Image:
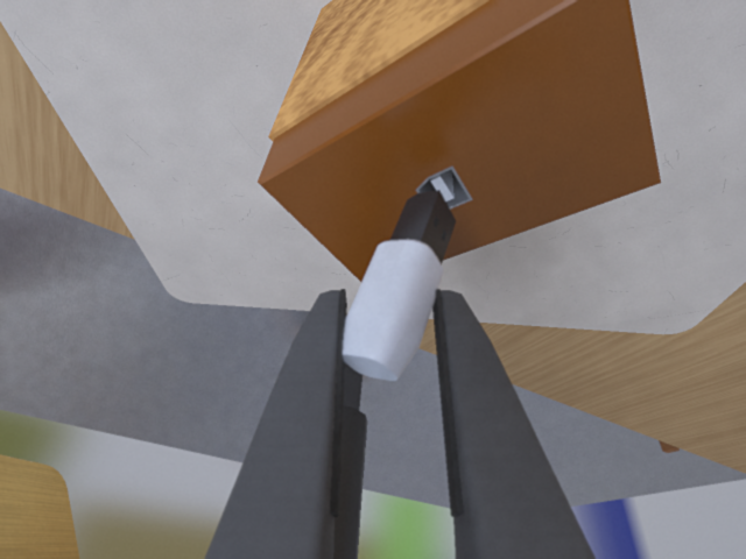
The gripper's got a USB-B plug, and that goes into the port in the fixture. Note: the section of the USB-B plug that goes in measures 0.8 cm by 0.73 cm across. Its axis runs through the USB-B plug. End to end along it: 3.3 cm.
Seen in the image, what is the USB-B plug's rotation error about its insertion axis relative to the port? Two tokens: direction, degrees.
clockwise 4.3
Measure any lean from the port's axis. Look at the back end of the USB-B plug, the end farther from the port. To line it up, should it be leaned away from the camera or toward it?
Toward it
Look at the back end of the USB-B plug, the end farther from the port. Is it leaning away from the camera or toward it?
Away
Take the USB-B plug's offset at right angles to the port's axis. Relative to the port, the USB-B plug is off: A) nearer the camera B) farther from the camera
A
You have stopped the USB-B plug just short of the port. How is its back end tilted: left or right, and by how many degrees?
Left, 17.3°
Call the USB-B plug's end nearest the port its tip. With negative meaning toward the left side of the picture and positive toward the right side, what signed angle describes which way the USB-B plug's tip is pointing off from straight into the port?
+17.3°
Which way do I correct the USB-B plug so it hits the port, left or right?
right
